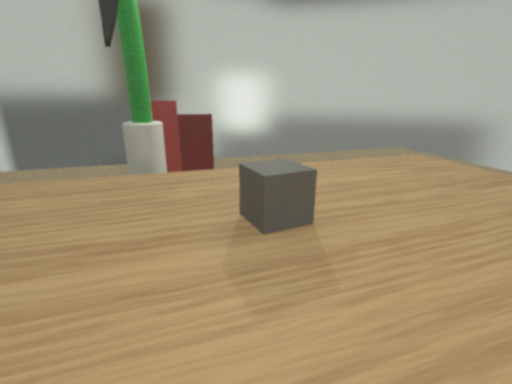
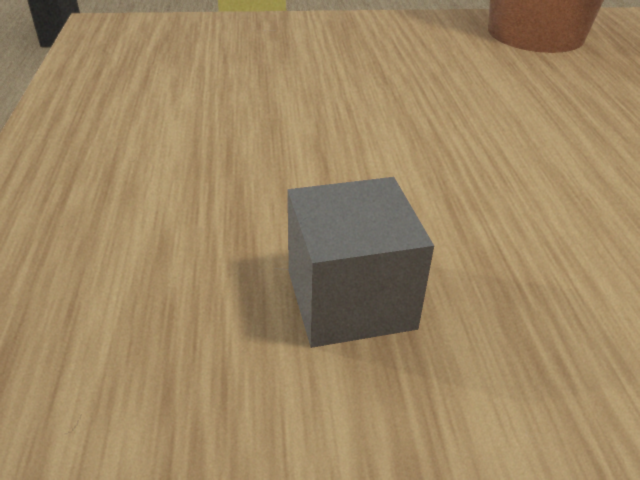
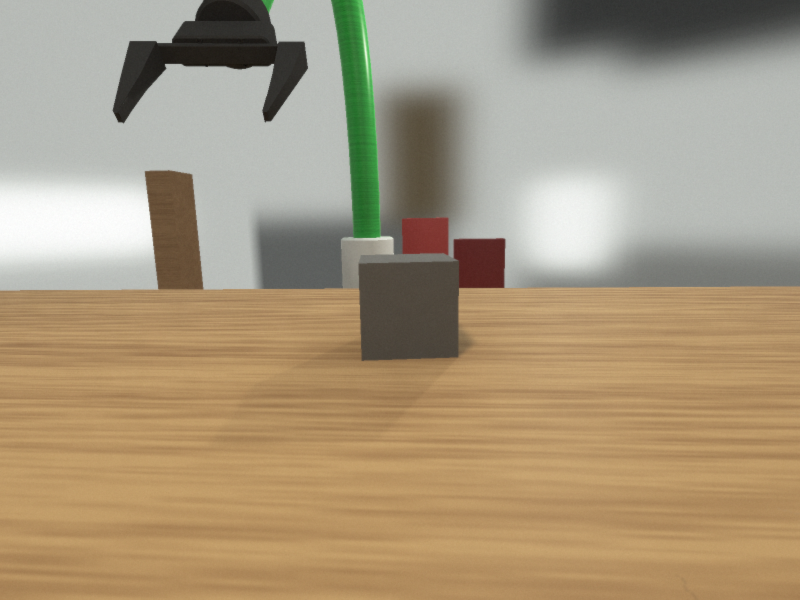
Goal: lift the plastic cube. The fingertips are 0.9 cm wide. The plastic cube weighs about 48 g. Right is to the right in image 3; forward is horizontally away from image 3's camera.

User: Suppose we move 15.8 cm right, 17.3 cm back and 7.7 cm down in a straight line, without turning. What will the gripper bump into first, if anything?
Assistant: Nothing
